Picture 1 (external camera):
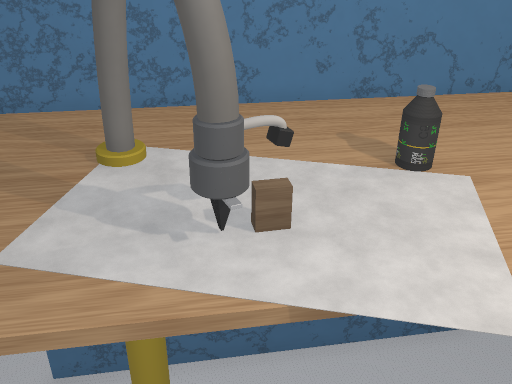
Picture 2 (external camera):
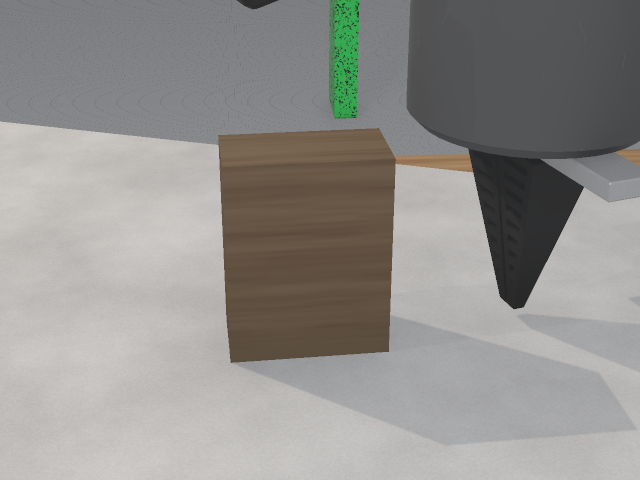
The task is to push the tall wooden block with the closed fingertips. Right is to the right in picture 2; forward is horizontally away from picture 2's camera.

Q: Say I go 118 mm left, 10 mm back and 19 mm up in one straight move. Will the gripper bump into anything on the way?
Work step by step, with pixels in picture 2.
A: Path of the gripper's tip: [511, 302] to [165, 265]
Height above the table: 6 mm to 25 mm
After 34 mm, a finger hits the tall wooden block at [377, 128].
Answer: Yes.
